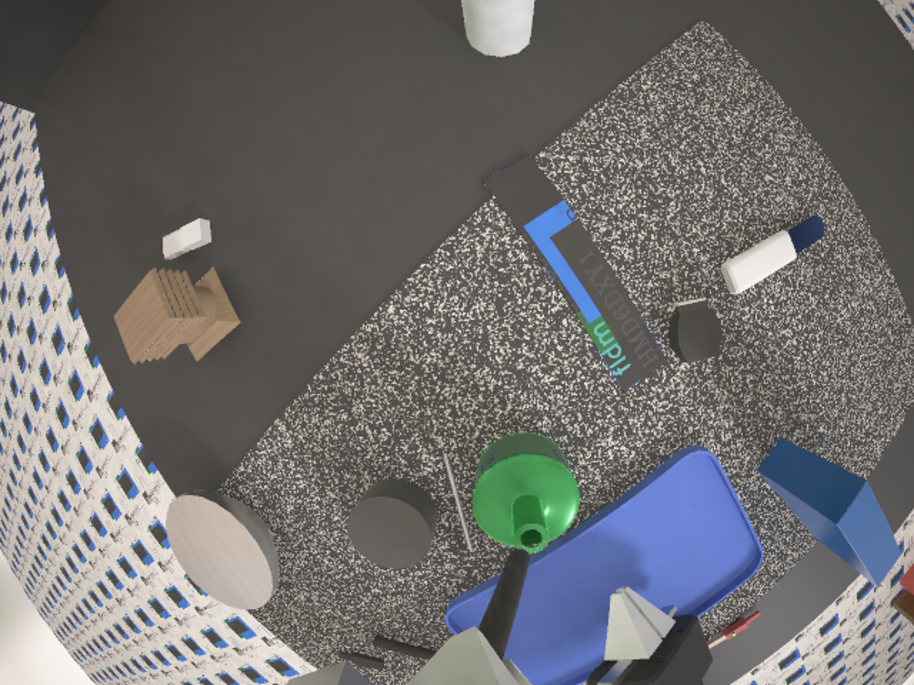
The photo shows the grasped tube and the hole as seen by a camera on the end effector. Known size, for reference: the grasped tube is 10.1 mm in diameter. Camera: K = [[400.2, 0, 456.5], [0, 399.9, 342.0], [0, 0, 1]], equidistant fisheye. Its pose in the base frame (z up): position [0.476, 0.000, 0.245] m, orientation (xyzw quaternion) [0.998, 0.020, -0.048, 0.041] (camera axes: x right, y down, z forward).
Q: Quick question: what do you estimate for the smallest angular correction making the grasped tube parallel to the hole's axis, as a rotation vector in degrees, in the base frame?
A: [12, 10, 0]
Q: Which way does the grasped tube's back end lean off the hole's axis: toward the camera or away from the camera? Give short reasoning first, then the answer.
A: Leading end at [519, 558]
50 mm back along its center line: [502, 609]
If it were straight, that would be at [524, 634]
The difference has a component of 23.0 px toward the camera
At about 1.89 px/mm, that's 23.0 / 1.89 = 12.2 mm
Its back end leans asin(12.2 / 50) = 14° that way, so its leading end points away from the camera
Answer: Toward
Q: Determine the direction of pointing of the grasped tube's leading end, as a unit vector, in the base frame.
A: [0.18, -0.22, -0.96]
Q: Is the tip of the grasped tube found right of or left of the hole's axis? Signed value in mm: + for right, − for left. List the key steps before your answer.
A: Leading end at [519, 558], hole at [531, 538]
Gap along the axis ≈ 10.6 mm
Pushed straight in, it lands at [518, 546]
Its miss has a component of 13.6 px left
Scale that way ≈ 2.09 px/mm
Offset = 13.6 / 2.09 = 6.5 mm
Answer: -6.5
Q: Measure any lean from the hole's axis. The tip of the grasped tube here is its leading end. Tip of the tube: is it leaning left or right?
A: Right.
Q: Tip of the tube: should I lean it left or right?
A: Left.
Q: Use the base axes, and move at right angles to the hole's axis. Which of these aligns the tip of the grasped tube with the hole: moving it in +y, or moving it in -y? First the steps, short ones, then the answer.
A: Move right ≈ 6.5 mm, along [0.98, 0.18, 0.00]
Move away from the camera ≈ -3.4 mm, along [0.18, -0.98, 0.00]
y: 6.5 × 0.18 + -3.4 × -0.98 = 4.5 mm
Answer: +y
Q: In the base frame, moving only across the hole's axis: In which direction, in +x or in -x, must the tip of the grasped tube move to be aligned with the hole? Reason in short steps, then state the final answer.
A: Move right ≈ 6.5 mm, along [0.98, 0.18, 0.00]
Move away from the camera ≈ -3.4 mm, along [0.18, -0.98, 0.00]
x: 6.5 × 0.98 + -3.4 × 0.18 = 5.8 mm
Answer: +x
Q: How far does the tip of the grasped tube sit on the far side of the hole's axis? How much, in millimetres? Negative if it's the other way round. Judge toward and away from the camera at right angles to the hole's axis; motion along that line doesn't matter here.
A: 3.4
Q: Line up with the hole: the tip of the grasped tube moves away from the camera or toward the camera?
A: Toward
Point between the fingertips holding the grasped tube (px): [483, 651]
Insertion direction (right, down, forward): [0.10, -0.08, 0.99]
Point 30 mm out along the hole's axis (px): [536, 576]
